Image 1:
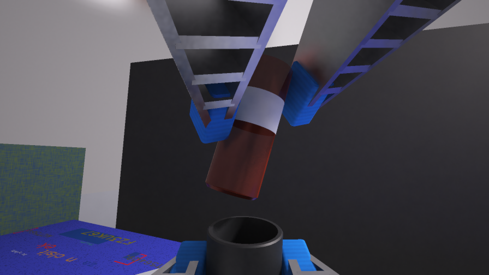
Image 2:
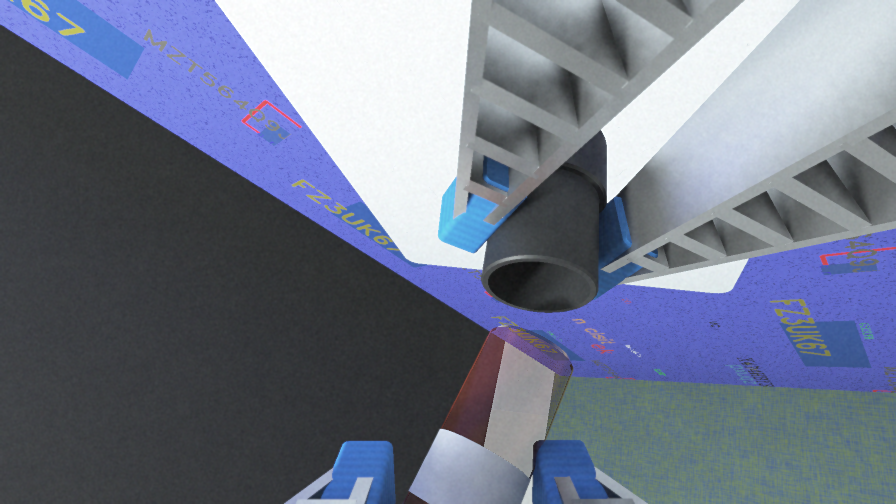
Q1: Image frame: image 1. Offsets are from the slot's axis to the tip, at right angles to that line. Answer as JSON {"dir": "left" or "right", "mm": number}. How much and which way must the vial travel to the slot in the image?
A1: {"dir": "right", "mm": 4.7}

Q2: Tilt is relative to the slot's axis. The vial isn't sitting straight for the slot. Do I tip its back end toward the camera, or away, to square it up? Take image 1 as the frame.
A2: Toward

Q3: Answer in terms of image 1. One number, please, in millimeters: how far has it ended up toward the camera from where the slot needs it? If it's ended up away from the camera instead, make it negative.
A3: -7.5 mm

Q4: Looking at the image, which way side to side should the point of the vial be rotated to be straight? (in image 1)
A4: Right
